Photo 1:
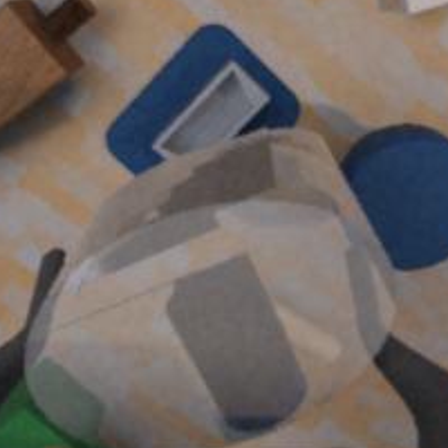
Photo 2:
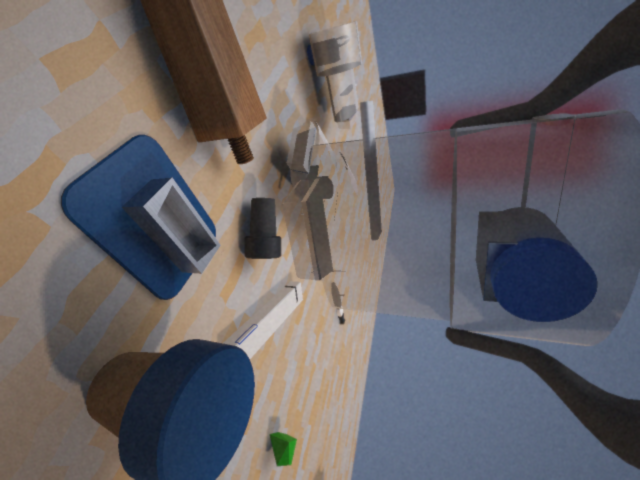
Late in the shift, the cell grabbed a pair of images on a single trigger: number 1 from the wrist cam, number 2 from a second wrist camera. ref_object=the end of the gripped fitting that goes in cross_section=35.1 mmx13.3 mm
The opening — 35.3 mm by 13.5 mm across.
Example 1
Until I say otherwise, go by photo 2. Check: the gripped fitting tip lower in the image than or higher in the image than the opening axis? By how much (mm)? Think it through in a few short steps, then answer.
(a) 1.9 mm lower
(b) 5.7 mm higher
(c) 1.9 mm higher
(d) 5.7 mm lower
Tip at (297, 234), opening at (187, 228)
Gap along the axis ≈ 52.5 mm
Pushed straight in, it lands at (184, 233)
Its miss has a component of 4.5 px toward the bottom of the picture
Scale that way ≈ 2.39 px/mm
Offset = 4.5 / 2.39 = 1.9 mm
Answer: a

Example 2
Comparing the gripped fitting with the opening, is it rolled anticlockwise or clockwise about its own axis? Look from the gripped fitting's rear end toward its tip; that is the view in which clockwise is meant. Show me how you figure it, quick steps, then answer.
Across its tip, its midline runs from (289, 188) to (305, 275)
Matched to the opening, that would run from (281, 197) to (311, 264)
So it's rolled about 22° clockwise
Answer: clockwise

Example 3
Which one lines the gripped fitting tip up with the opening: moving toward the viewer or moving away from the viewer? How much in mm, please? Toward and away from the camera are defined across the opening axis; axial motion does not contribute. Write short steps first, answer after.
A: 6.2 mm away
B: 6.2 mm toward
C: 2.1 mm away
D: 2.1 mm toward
Photo 2: tip at (297, 234), opening at (187, 228)
Photo 1: tip at (214, 175), opening at (210, 122)
Let g be the gap along the axis, d the offset away from photo 2's camera, and s the offset downward in photo 2
s ≈ 1.9 mm
In photo 2 it looks 34.8 mm out along the axis: 0.69 g + 0.72 d - 0.01 s = 34.8
In photo 1 it looks 13.4 mm out along the axis: 0.22 g - 0.97 d - 0.1 s = 13.4
Solving: g = 52.6 mm, d = -2.1 mm
Answer: C

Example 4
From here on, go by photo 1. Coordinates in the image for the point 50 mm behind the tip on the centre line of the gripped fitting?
(210, 254)

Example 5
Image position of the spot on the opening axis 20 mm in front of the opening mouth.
(209, 137)

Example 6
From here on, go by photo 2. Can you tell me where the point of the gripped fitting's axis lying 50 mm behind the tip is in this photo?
(455, 236)

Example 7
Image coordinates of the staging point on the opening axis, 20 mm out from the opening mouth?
(226, 228)

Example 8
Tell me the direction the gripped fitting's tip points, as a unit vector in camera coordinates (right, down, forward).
[-0.92, -0.02, 0.38]

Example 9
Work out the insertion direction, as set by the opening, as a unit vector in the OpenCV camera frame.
[-0.93, -0.02, 0.38]

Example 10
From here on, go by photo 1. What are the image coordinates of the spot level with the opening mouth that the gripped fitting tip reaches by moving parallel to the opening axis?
(216, 128)

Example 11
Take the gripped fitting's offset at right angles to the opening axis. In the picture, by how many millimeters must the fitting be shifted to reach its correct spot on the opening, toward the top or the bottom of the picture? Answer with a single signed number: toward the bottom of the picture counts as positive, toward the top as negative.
-1.8 mm
